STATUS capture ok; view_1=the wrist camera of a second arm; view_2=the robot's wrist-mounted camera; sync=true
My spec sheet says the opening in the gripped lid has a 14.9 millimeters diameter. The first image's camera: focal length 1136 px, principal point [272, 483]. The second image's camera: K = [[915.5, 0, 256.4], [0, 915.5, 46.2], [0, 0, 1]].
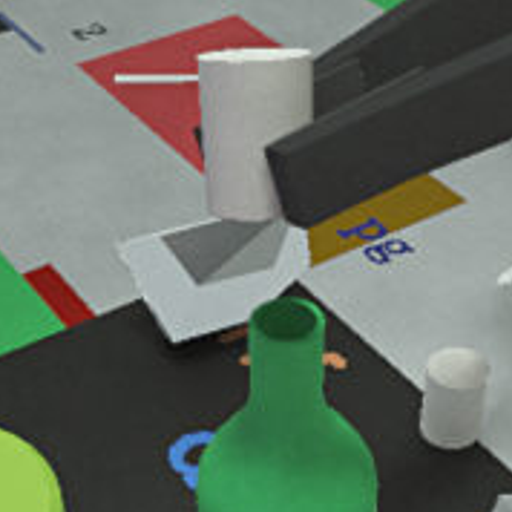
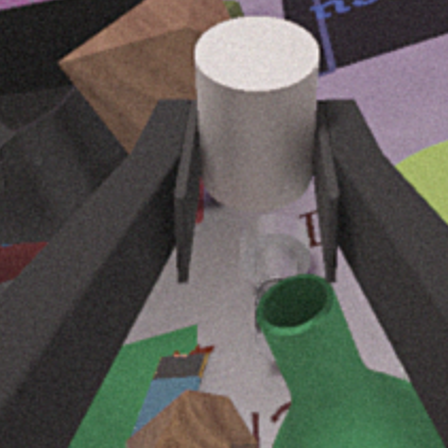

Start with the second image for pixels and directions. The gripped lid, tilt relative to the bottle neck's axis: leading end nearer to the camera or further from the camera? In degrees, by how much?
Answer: further, 14°
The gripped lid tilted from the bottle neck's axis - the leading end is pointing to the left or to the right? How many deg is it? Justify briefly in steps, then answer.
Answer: Leading end at [256, 172]
20 mm back along its center line: [256, 76]
If it were straight, that would be at [214, 70]
The difference has a component of 36.1 px to the right
At about 6.57 px/mm, that's 36.1 / 6.57 = 5.5 mm
Its tail end leans asin(5.5 / 20) = 16° that way, so its leading end points to the left
Answer: left, 16°
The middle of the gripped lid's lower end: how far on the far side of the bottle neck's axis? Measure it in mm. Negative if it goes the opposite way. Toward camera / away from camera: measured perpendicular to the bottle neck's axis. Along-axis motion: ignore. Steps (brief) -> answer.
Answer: The second image: leading end at [256, 172], bottle neck at [294, 302]
The first image: leading end at [260, 208], bottle neck at [286, 320]
Let g be the gap along the axis, d the offset away from the second image's camera, and s the offset to the right in the second image
s ≈ 2.6 mm
In the second image it looks 21.1 mm out along the axis: 0.76 g + 0.65 d - 0.01 s = 21.1
In the first image it looks 18.7 mm out along the axis: 0.77 g - 0.45 d + 0.44 s = 18.7
Solving: g = 24.8 mm, d = 3.5 mm
Answer: 3.5
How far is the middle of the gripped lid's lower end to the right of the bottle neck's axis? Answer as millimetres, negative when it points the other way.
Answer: 2.6
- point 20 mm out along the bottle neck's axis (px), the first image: [286, 229]
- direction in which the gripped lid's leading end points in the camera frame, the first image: [0.04, 0.90, 0.44]
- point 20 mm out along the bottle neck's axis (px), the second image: [256, 212]
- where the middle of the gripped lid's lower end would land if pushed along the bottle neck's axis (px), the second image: [303, 283]
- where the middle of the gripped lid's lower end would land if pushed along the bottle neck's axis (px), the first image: [263, 322]
